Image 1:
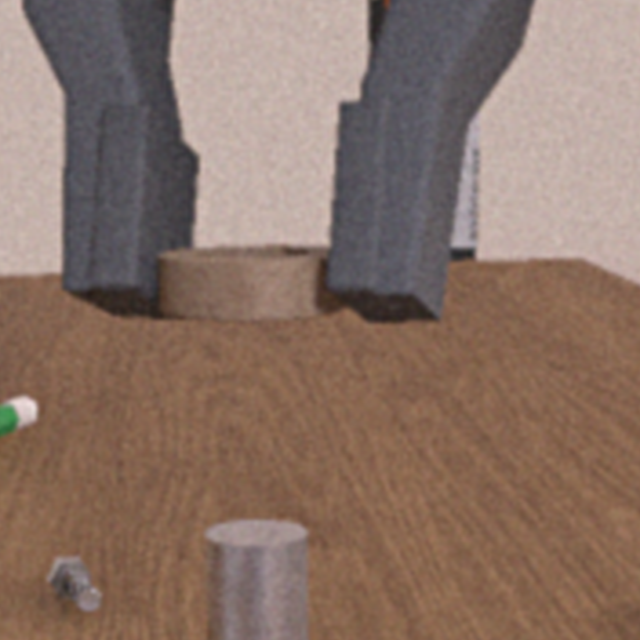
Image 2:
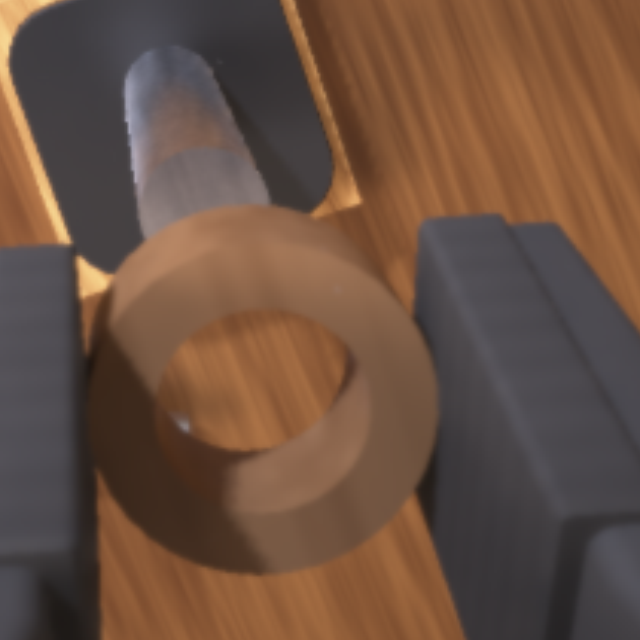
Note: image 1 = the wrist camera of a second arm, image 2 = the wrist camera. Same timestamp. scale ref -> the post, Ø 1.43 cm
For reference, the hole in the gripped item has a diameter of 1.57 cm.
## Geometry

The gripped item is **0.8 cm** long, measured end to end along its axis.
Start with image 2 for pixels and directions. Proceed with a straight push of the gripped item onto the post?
Yes. It's lined up and straight, so guide it straight on.
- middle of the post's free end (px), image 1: (255, 532)
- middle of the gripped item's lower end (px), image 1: (253, 309)
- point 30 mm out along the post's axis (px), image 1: (254, 319)
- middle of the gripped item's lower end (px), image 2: (247, 357)
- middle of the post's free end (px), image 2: (204, 211)
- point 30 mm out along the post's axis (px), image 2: (244, 350)
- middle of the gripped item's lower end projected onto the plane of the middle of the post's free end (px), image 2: (204, 209)
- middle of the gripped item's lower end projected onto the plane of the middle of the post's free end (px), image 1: (255, 532)
